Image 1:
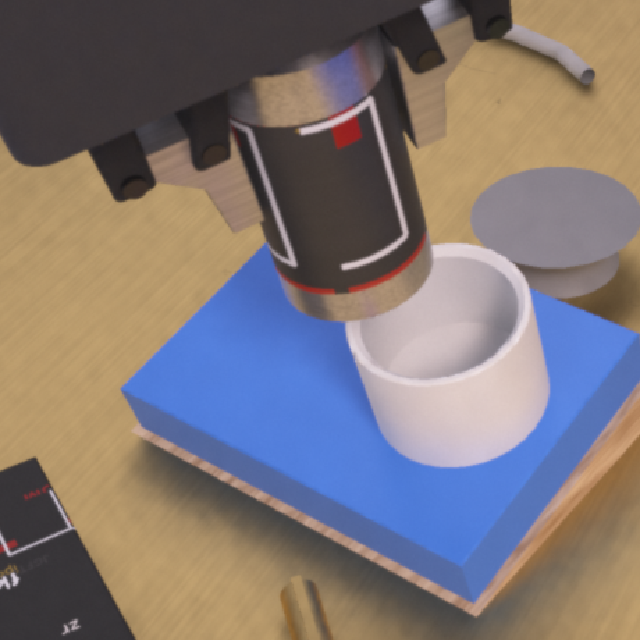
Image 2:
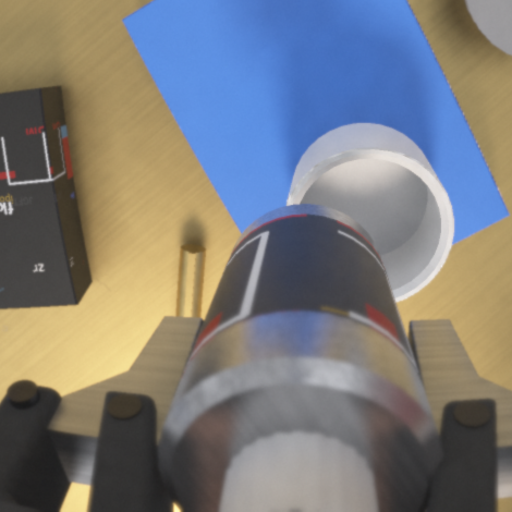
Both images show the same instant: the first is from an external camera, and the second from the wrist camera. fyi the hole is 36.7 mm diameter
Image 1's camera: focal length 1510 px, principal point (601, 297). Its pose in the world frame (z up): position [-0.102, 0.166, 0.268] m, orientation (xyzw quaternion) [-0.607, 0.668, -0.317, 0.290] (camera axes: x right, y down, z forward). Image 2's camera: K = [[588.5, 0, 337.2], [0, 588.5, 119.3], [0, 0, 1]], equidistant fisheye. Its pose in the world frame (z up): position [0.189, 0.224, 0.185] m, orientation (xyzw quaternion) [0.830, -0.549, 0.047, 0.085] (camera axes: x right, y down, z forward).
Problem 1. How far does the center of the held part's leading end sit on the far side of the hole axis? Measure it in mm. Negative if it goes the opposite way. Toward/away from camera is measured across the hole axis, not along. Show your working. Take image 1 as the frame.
Image 1: leading end at (360, 274), hole at (437, 310)
Image 2: leading end at (305, 275), hole at (368, 232)
Let g be the gap along the axis, d the offset away from image 1's camera, and s the offset to the right in image 1
s ≈ -13.9 mm
In image 1 it looks 12.0 mm out along the axis: 0.68 g + 0.73 d + 0.02 s = 12.0
In image 2 it looks 7.3 mm out along the axis: 0.37 g - 0.87 d + 0.32 s = 7.3
Solving: g = 22.3 mm, d = -4.0 mm
Final answer: -4.0

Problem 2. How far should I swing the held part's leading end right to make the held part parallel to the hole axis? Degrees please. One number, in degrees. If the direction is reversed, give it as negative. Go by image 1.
1

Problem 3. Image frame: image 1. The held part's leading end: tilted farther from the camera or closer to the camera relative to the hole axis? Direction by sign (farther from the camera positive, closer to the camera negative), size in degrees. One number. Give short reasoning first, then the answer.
If it were straight, the held part would be seen about 45° from end-on
It's seen about 49° from end-on
Its tail end leans 49 - 45 = 4° farther from the camera, so its leading end points closer to the camera
Final answer: -4
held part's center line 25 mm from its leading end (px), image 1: (333, 184)
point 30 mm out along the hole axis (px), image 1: (411, 218)
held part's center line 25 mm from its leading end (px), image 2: (303, 328)
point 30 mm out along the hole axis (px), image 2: (376, 286)
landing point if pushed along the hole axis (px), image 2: (310, 235)
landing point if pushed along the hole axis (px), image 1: (382, 341)

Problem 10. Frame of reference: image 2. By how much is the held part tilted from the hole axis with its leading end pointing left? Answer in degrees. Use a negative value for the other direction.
2

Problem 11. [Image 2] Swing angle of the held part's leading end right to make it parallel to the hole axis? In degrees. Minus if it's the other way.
2
